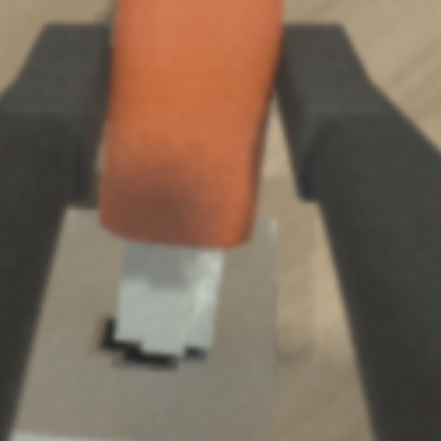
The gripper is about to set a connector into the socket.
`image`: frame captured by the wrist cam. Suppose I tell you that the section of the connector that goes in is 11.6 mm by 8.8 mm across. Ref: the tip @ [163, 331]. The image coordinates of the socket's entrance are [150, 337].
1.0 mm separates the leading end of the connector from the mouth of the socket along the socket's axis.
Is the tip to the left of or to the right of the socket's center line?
Right
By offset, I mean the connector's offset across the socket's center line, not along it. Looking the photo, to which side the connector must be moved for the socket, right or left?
Left
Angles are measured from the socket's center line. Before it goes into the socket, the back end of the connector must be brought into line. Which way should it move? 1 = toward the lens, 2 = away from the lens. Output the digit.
1
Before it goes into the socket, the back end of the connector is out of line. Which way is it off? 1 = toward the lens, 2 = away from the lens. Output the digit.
2
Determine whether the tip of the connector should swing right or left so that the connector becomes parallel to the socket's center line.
Right
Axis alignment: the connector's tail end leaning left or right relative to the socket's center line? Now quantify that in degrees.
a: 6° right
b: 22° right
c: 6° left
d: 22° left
a
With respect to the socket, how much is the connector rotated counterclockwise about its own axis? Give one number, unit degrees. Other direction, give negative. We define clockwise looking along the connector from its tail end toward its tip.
5
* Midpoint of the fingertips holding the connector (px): [193, 61]
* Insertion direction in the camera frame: [0.00, 0.97, 0.26]
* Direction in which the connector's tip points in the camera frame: [-0.10, 0.98, 0.18]
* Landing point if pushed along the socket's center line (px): [163, 338]
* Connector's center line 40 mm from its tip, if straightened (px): [159, 25]
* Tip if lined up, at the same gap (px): [150, 330]
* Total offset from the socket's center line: 0.17 cm
